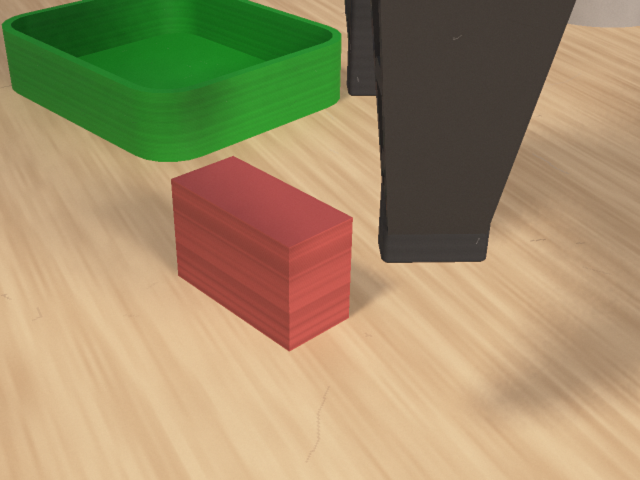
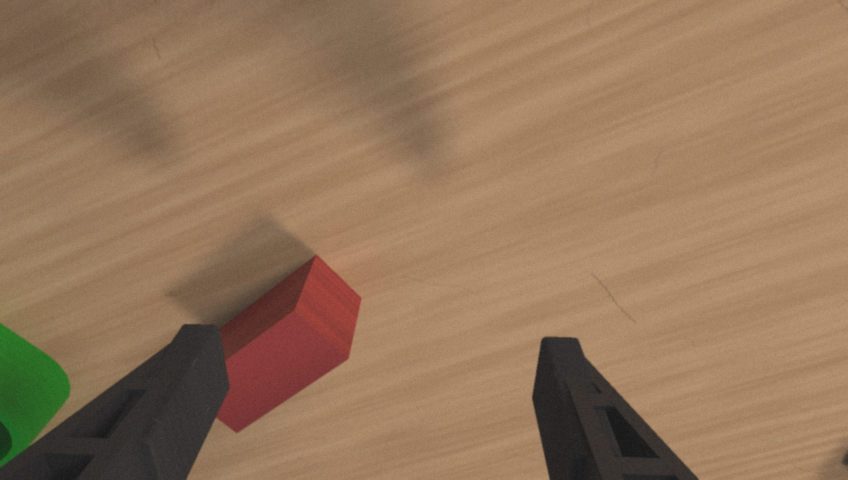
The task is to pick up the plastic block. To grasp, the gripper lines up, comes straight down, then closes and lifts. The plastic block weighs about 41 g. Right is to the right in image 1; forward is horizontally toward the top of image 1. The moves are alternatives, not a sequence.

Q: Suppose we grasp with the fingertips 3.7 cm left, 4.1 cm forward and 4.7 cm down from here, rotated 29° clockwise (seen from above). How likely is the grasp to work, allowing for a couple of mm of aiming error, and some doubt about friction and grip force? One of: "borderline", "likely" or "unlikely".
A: likely

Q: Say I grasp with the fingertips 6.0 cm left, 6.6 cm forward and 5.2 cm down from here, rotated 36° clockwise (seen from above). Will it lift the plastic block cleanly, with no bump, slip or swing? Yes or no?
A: No

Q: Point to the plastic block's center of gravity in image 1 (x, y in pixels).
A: [259, 248]

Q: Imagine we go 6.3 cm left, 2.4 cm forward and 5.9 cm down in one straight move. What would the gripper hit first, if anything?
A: The plastic block

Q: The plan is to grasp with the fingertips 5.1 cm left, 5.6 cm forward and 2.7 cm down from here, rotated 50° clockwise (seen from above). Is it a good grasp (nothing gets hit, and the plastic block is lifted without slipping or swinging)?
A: No

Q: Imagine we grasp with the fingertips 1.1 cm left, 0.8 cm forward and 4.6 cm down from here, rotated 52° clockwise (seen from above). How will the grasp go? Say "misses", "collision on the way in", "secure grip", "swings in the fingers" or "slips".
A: misses
